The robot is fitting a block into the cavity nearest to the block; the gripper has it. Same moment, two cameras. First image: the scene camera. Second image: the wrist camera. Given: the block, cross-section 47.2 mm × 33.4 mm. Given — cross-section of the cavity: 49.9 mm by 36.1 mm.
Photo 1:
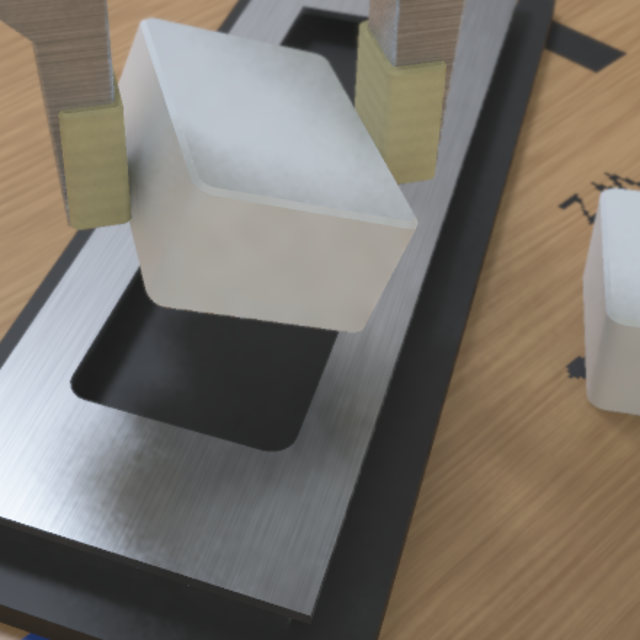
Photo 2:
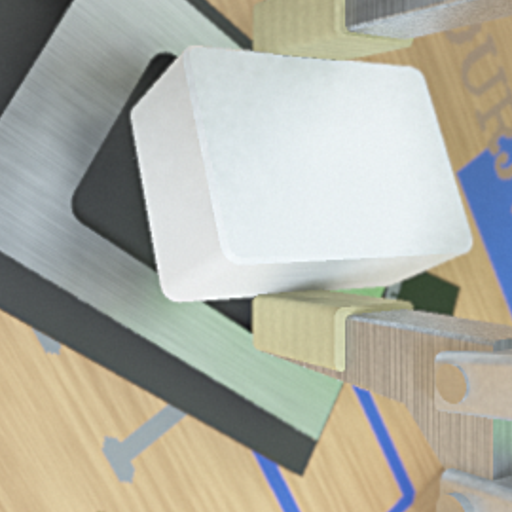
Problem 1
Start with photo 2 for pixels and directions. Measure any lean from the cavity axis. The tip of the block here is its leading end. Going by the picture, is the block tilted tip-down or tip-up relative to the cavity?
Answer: tip-down

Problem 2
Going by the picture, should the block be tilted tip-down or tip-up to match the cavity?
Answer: tip-up

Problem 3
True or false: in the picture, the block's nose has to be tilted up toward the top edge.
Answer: True

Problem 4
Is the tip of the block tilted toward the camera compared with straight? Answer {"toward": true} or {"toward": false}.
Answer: {"toward": false}

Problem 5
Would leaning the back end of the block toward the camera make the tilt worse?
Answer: Yes

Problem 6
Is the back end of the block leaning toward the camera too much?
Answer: Yes

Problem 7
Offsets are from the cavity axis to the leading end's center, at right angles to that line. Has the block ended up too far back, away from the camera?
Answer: No

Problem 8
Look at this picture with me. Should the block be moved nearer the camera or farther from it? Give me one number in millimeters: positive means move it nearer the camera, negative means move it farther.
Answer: -1 mm

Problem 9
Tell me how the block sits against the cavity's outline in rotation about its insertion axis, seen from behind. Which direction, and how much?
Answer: Counterclockwise, 32 degrees

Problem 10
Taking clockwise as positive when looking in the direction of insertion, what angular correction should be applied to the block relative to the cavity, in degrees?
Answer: 32°
